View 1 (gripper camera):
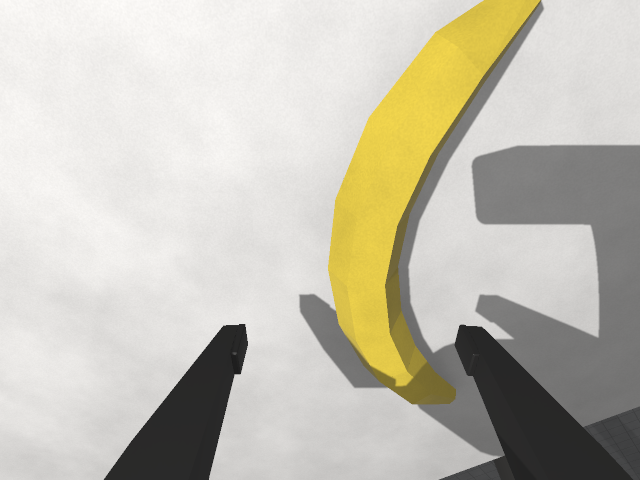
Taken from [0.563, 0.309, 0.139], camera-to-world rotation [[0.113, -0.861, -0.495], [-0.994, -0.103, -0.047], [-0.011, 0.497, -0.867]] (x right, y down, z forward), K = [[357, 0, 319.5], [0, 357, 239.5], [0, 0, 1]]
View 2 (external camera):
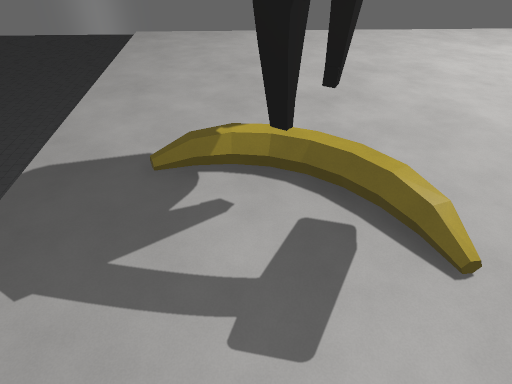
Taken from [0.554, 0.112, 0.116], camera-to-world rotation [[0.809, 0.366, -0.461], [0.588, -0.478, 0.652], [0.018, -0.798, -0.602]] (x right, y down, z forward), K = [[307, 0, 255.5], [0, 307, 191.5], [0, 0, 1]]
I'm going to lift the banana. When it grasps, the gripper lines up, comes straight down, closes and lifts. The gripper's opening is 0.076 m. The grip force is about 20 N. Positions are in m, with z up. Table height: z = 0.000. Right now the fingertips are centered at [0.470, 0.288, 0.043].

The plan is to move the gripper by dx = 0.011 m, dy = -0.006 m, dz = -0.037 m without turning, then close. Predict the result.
It's held firmly, and lifts cleanly.

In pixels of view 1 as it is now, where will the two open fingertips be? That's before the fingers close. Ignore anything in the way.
[277, 256] and [450, 256]

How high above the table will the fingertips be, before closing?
0.006 m
